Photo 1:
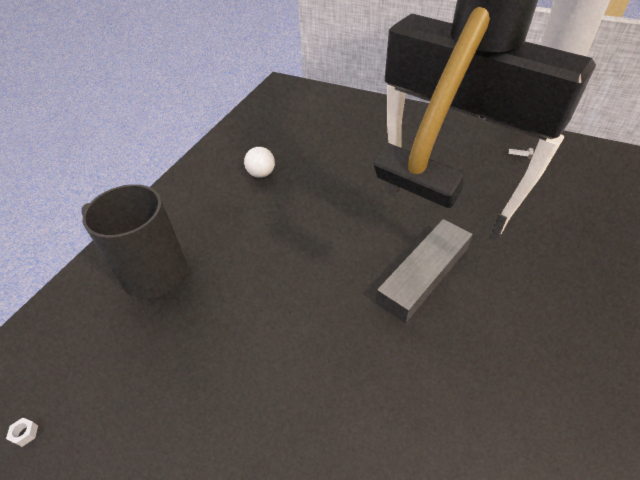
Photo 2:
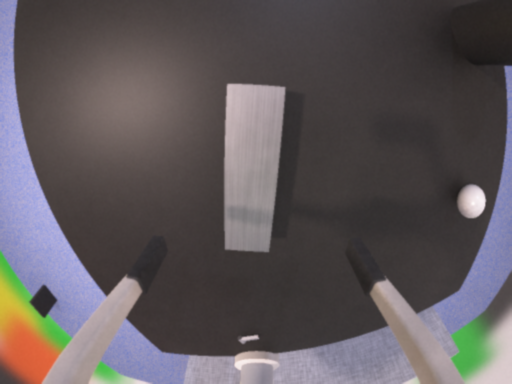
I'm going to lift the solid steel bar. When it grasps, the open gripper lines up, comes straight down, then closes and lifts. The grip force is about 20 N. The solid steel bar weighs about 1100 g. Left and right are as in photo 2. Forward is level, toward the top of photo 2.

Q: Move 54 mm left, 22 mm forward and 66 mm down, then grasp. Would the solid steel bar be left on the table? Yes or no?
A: Yes

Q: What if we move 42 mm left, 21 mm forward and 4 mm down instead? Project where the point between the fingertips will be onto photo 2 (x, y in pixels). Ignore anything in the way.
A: (180, 211)

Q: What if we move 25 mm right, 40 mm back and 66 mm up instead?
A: (305, 383)

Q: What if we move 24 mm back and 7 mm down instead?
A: (256, 269)

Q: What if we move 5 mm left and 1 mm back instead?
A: (248, 250)
